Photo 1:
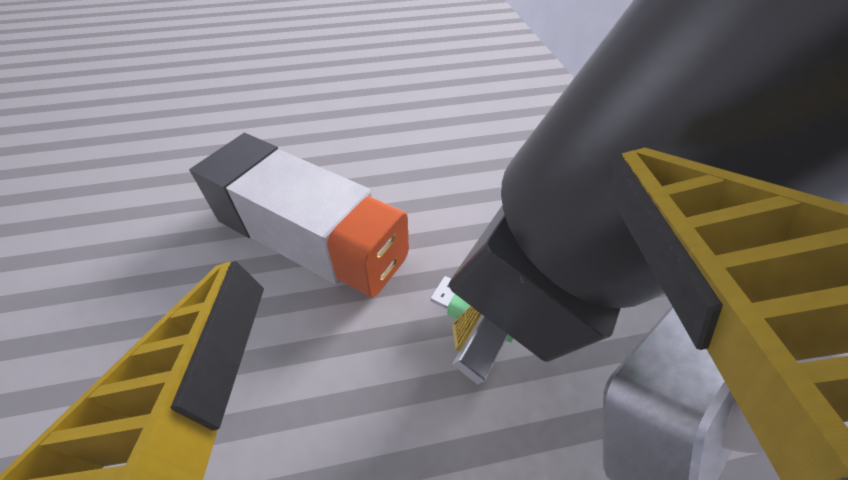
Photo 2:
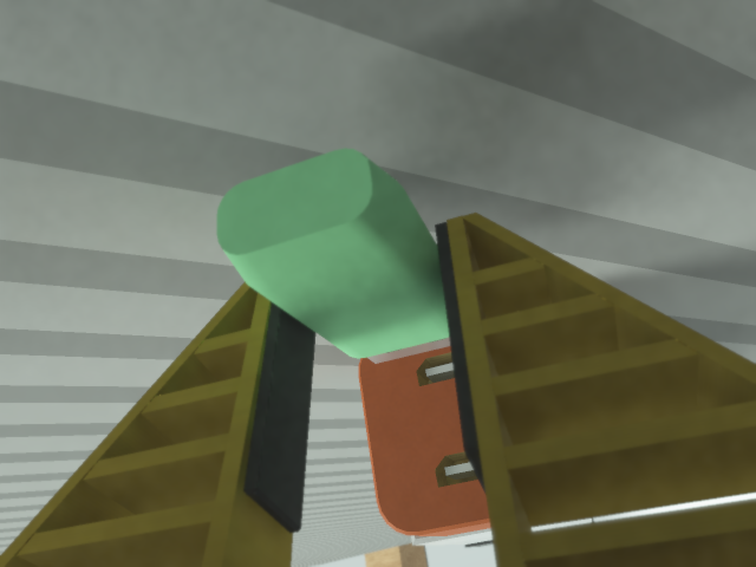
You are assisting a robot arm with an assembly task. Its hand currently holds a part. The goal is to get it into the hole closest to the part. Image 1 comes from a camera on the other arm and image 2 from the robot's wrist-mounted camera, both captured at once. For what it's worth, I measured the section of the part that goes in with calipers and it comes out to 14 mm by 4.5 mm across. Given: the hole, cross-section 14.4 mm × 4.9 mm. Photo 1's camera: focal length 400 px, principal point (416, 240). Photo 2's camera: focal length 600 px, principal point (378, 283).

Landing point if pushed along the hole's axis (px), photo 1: (388, 264)
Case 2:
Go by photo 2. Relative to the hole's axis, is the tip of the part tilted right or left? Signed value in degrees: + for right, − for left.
+2
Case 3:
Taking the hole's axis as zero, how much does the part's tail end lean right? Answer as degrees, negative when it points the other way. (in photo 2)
-2
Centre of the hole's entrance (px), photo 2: (454, 364)
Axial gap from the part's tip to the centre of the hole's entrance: 27 mm
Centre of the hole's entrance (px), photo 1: (389, 269)
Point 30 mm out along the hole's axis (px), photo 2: (411, 308)
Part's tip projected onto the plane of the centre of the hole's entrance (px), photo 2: (457, 382)
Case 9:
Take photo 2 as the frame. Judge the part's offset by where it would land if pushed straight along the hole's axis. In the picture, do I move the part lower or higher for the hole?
Move it higher in the picture.
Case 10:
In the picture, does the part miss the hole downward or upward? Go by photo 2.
It misses downward in the picture.
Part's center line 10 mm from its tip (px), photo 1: (456, 298)
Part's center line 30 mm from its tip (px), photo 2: (335, 248)
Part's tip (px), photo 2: (420, 337)
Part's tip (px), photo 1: (437, 289)
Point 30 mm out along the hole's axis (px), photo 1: (442, 296)
